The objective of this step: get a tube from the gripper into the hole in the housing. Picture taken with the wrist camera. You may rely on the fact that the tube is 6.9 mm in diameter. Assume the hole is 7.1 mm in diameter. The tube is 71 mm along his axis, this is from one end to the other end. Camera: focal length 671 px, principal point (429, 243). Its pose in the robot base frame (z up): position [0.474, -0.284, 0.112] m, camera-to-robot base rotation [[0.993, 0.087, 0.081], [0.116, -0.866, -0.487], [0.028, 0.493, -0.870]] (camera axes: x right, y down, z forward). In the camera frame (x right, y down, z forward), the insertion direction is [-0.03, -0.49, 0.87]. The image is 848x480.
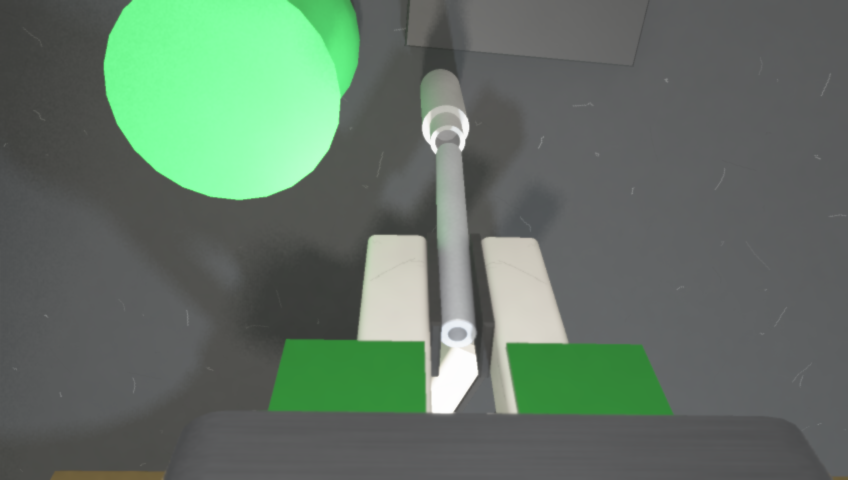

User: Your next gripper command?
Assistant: Swing the tube's tail end 2 deg right and 5 deg closer to the camera, pivoting on its tip. Move the tube 1 mm closer to the camera. Then guide it straight in.

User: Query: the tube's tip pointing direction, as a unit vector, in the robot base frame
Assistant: [0.02, 0.09, -1.00]

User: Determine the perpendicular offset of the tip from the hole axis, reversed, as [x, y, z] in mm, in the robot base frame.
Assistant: [-0.1, 1.0, 0.0]

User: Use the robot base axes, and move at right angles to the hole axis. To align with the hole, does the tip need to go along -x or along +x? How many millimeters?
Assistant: 0 mm

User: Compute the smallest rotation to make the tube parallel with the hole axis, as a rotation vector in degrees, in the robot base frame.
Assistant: [-5, 1, 0]

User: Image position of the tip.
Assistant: (448, 154)

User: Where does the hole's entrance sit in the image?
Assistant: (447, 141)

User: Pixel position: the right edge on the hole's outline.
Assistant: (460, 140)

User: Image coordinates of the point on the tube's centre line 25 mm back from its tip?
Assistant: (451, 202)

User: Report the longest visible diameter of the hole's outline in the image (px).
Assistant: 26

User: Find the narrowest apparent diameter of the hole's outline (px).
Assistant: 24

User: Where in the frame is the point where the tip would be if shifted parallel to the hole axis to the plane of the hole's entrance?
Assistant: (447, 145)
